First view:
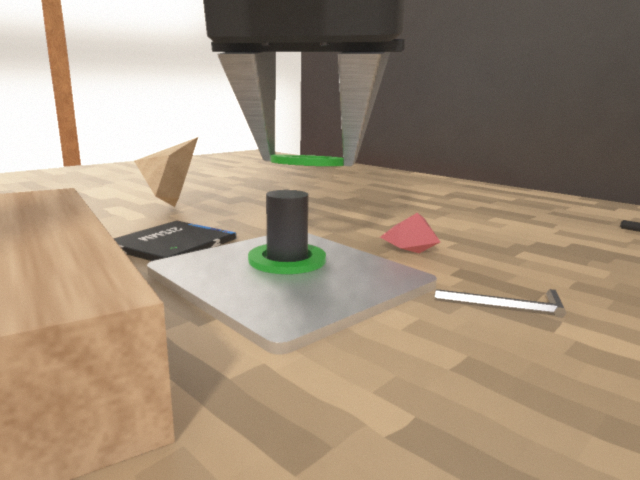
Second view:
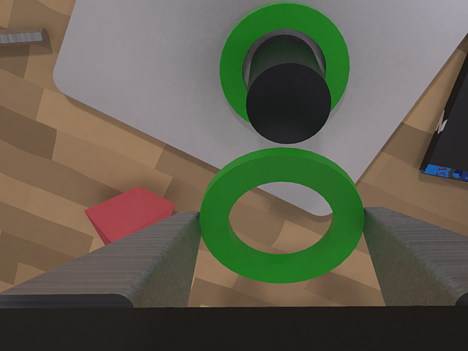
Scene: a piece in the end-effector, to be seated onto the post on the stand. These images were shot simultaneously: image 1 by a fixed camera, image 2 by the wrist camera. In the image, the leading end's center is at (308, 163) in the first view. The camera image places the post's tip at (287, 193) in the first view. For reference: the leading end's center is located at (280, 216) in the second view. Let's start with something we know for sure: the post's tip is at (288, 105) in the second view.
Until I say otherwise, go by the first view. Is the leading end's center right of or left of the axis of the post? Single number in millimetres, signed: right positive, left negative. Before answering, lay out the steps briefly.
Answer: Leading end at (308, 163), post at (287, 193)
Gap along the axis ≈ 14.0 mm
Pushed straight on, it lands at (307, 185)
Its miss has a component of 20.5 px right
Scale that way ≈ 1.61 px/mm
Offset = 20.5 / 1.61 = 12.7 mm
Final answer: 12.7
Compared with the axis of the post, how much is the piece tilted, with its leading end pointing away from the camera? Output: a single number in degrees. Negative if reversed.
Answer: -5
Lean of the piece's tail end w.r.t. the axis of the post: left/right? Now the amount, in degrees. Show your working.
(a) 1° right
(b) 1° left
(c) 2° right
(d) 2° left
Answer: Leading end at (308, 163)
10 mm back along its center line: (308, 147)
If it were straight, that would be at (308, 148)
The difference has a component of 0.5 px right
At about 1.57 px/mm, that's 0.5 / 1.57 = 0.3 mm
Its tail end leans asin(0.3 / 10) = 2° that way, so its leading end points left
Final answer: c
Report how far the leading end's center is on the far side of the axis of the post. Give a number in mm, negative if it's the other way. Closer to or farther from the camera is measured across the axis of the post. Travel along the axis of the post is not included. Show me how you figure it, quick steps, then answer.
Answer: The first view: leading end at (308, 163), post at (287, 193)
The second view: leading end at (280, 216), post at (288, 105)
Let g be the gap along the axis, d the offset away from the first view's camera, and s the offset to the right in the first view
s ≈ 12.7 mm
In the first view it looks 19.3 mm out along the axis: 0.98 g + 0.21 d = 19.3
In the second view it looks 32.4 mm out along the axis: 0.33 g + 0.92 d + 0.2 s = 32.4
Solving: g = 13.8 mm, d = 27.5 mm
Final answer: 27.5
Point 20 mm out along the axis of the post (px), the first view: (287, 160)
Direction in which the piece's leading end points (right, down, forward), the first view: [-0.05, 0.98, 0.20]
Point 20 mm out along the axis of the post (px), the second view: (291, 130)
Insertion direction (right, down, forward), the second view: [0.06, -0.46, 0.89]
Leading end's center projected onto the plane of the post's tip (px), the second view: (279, 192)
